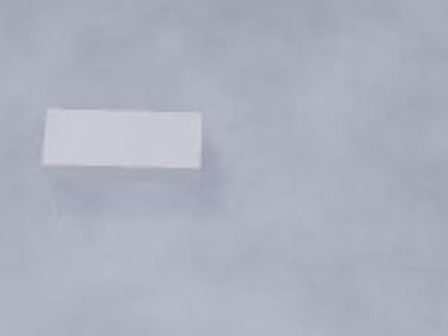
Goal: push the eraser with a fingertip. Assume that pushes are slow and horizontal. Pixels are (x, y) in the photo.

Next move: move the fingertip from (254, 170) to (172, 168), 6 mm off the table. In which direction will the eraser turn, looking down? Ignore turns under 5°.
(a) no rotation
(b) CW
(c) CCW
b

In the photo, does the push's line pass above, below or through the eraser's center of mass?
Below it

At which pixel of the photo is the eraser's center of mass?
(123, 145)

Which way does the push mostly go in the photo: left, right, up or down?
left
